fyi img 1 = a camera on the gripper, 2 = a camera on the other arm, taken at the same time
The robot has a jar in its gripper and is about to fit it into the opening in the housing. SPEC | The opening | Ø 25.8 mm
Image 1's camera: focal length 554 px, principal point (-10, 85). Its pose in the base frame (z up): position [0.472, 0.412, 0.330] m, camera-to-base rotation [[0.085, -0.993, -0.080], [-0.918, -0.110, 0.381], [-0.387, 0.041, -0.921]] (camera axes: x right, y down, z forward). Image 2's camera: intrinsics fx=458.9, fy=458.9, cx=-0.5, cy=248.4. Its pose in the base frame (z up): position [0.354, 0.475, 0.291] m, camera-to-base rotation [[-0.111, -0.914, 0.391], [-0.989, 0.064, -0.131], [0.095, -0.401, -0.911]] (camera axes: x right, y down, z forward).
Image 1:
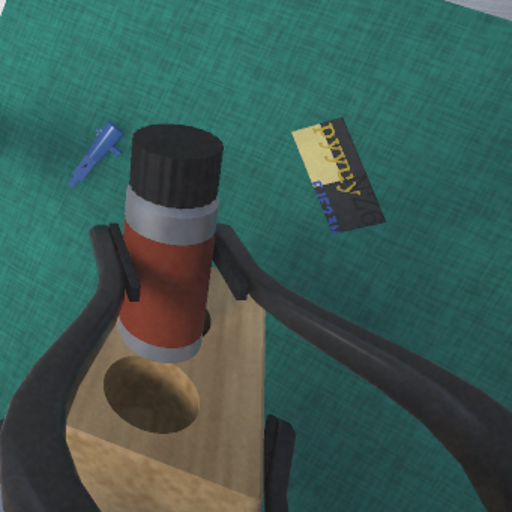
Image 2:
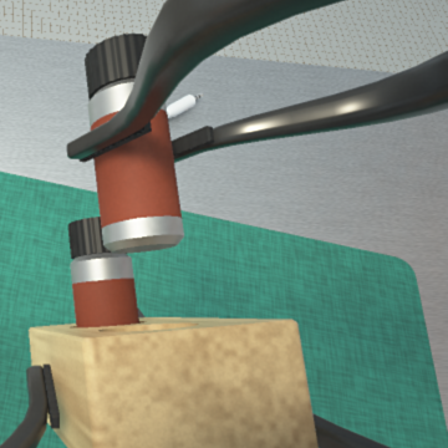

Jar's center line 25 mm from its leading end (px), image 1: (165, 256)
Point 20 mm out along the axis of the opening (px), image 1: (155, 333)
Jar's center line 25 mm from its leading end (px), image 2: (132, 159)
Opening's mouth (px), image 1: (150, 391)
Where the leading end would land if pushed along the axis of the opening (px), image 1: (152, 398)
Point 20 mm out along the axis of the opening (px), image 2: (137, 253)
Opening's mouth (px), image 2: (146, 327)
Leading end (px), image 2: (143, 248)
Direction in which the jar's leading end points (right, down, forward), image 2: [0.08, 0.99, -0.13]
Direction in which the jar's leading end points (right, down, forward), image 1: [0.02, 0.95, 0.32]
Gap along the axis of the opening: 20.9 mm
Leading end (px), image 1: (158, 337)
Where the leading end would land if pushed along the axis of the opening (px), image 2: (153, 327)
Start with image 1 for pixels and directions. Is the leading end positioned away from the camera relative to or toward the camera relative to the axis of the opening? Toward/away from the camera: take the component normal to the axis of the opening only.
Toward
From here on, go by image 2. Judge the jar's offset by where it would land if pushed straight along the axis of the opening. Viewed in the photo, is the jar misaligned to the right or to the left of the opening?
Right
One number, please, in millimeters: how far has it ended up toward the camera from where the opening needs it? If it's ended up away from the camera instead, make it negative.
+1.7 mm
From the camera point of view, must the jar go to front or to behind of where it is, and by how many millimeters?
To behind, 1.7 mm
